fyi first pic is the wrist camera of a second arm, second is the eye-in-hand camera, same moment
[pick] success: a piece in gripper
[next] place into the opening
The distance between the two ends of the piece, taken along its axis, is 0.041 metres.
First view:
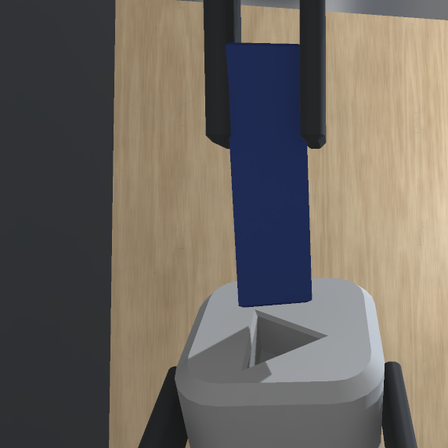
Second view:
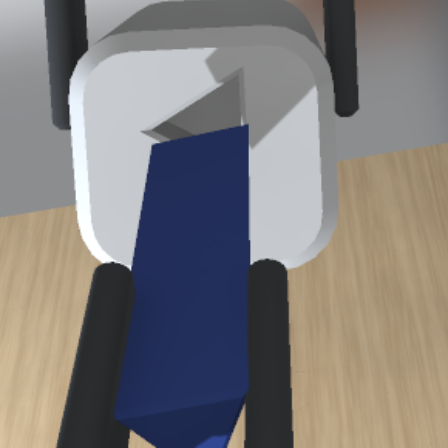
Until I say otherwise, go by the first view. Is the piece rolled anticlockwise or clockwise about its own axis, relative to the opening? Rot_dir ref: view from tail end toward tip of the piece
Clockwise

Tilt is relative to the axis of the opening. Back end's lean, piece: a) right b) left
a

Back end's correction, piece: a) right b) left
b

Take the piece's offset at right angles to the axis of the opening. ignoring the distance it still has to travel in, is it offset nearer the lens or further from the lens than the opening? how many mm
further from the lens, 1.8 mm

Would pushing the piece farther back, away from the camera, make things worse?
Yes

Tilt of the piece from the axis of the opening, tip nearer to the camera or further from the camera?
Nearer
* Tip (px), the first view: (274, 299)
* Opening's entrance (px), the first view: (275, 336)
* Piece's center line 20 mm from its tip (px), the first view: (269, 182)
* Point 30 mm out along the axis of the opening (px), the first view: (260, 173)
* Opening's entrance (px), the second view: (210, 128)
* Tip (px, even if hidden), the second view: (207, 155)
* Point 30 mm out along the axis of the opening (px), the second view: (193, 199)
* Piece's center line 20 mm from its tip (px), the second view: (200, 263)
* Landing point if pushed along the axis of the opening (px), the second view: (210, 142)
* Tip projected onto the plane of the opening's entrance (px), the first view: (277, 329)
